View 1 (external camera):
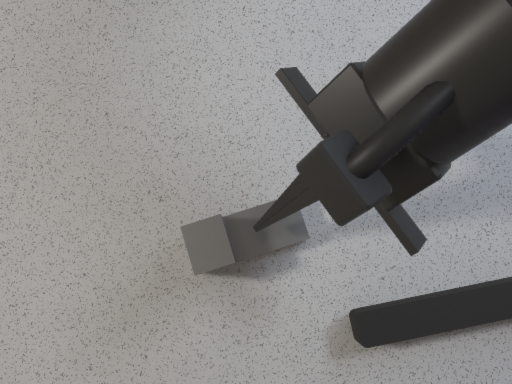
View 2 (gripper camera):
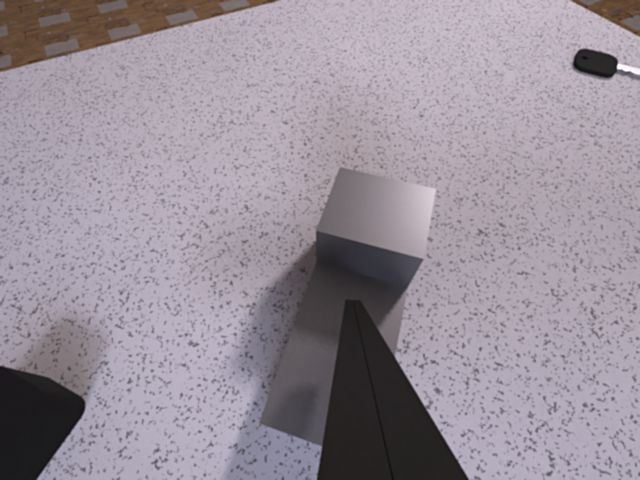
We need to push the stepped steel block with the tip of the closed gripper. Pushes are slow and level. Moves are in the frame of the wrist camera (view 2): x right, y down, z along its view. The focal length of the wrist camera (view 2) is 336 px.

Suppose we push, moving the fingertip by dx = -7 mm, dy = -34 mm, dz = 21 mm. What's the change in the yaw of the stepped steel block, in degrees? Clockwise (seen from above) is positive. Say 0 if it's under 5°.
11

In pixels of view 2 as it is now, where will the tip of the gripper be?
(328, 208)

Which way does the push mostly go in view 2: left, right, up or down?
up

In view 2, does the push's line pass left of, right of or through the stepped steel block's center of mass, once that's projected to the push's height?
Left of it

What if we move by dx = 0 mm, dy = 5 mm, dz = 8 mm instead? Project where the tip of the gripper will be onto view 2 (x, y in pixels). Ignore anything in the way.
(349, 322)

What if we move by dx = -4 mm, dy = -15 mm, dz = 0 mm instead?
(337, 264)

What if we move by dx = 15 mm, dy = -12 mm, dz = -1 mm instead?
(399, 273)

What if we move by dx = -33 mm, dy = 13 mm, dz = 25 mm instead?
(260, 332)
